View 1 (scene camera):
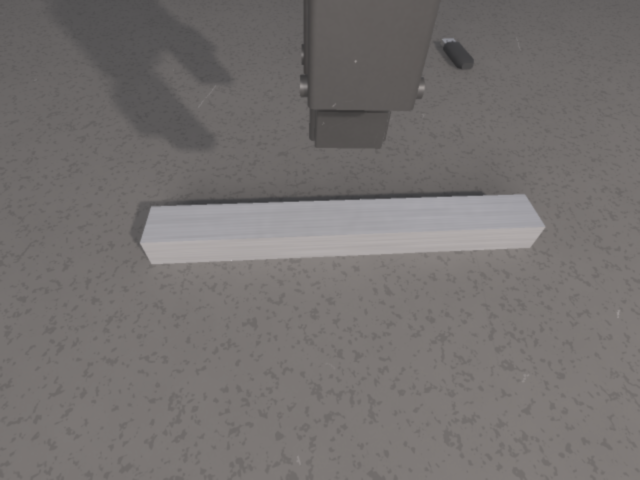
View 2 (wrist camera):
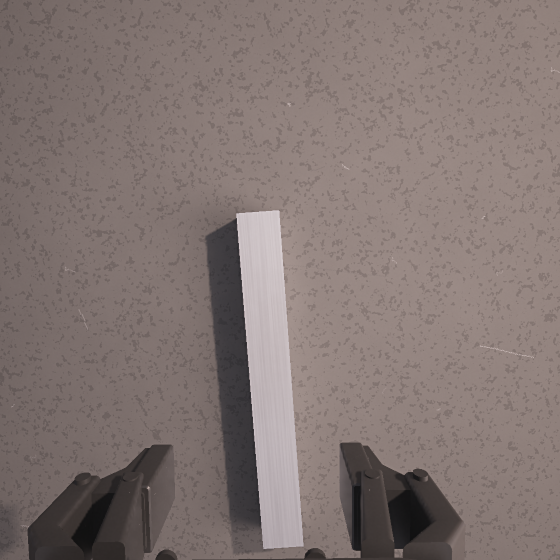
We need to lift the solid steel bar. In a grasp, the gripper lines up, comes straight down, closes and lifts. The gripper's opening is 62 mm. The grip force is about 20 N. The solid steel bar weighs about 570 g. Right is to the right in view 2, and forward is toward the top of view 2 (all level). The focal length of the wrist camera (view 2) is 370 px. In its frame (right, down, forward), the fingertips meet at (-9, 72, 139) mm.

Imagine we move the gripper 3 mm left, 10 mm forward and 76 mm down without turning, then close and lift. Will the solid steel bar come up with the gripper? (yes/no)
yes
